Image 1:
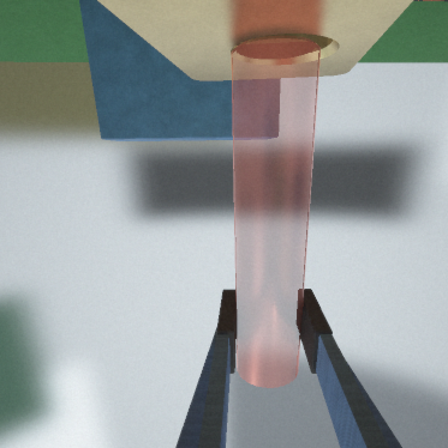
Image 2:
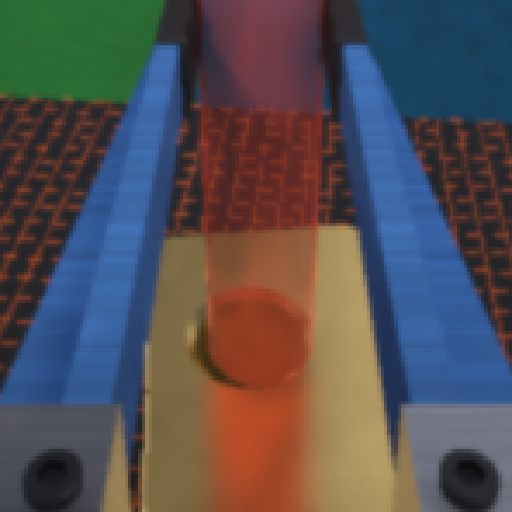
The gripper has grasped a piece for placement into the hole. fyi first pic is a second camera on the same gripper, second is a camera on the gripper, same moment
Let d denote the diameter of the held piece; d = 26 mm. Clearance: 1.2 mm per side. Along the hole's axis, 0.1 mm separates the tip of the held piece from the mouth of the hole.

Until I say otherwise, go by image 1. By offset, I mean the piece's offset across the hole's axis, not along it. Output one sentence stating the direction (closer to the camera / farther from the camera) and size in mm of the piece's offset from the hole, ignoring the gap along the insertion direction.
The piece is 4 mm closer to the camera.
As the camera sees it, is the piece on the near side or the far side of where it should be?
the near side
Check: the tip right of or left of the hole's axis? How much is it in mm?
left, 2 mm
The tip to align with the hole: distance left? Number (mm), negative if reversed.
-2
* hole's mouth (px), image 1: (283, 51)
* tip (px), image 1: (275, 48)
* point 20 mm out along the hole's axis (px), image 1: (281, 124)
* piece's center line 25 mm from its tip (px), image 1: (273, 141)
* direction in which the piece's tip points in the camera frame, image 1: [-0.01, -0.93, -0.37]
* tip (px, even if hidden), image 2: (261, 346)
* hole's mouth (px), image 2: (249, 334)
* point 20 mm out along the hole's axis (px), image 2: (249, 273)
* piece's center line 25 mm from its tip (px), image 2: (261, 268)
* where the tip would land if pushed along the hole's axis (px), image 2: (261, 346)
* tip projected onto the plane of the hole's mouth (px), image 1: (275, 48)
